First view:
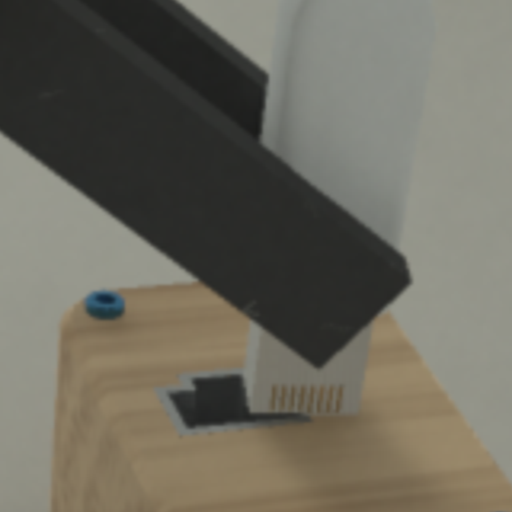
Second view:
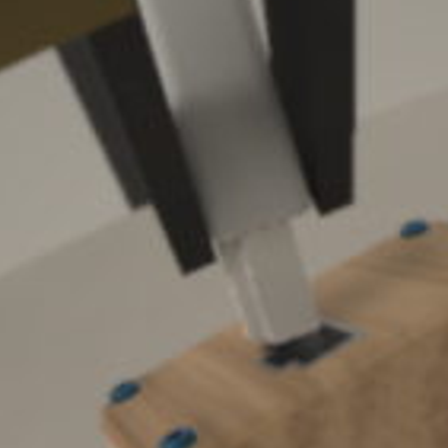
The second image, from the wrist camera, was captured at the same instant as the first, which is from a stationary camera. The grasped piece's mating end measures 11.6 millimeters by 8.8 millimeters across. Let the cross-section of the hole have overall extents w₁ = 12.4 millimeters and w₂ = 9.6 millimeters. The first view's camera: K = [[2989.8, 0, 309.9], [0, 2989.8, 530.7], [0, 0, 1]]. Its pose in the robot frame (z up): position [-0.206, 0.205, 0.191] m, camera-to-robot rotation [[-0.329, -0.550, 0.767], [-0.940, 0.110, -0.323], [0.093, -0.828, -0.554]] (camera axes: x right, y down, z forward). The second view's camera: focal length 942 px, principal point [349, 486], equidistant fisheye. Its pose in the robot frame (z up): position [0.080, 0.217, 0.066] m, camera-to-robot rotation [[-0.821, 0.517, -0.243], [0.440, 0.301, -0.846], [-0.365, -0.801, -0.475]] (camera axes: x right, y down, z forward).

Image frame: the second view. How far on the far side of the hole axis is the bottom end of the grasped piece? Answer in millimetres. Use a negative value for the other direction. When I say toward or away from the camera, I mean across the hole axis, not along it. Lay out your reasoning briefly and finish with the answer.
The second view: tip at [288, 327], hole at [309, 341]
The first view: tip at [300, 396], hole at [232, 405]
Let g be the gap along the axis, d the offset away from the second view's camera, and s the offset to the right in the second view
s ≈ -1.7 mm
In the second view it looks 2.9 mm out along the axis: 0.94 g + 0.33 d = 2.9
In the first view it looks 7.1 mm across the axis (right is positive): 1.0 d + 0.06 s = 7.1
Solving: g = 0.6 mm, d = 7.2 mm
=> 7.2
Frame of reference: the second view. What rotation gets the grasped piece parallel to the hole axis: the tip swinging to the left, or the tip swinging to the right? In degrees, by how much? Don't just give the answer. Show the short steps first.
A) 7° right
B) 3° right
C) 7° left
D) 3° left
Tip at [288, 327]
30 mm back along its center line: [221, 110]
If it were straight, that would be at [196, 120]
The difference has a component of 27.4 px to the right
At about 8.05 px/mm, that's 27.4 / 8.05 = 3.4 mm
Its top leans asin(3.4 / 30) = 7° that way, so its tip points to the left
=> A
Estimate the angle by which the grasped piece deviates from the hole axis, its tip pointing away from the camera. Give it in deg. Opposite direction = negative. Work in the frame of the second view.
-1
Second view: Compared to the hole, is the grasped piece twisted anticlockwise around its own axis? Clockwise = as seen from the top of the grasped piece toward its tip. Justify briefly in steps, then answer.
Across its tip, its midline runs from [257, 338] to [319, 316]
Matched to the hole, that would run from [259, 339] to [317, 315]
So it's rolled about 12° clockwise
=> no
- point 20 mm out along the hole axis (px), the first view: [247, 238]
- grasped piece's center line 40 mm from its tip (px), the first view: [347, 74]
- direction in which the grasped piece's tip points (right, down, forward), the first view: [-0.12, 0.76, 0.64]
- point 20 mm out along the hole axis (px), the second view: [246, 198]
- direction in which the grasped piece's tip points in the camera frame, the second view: [0.26, 0.85, 0.45]
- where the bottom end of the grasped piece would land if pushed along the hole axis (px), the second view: [290, 330]
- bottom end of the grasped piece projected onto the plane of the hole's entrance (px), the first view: [299, 400]
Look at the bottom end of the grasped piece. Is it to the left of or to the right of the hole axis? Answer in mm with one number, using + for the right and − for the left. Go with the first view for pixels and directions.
7.1
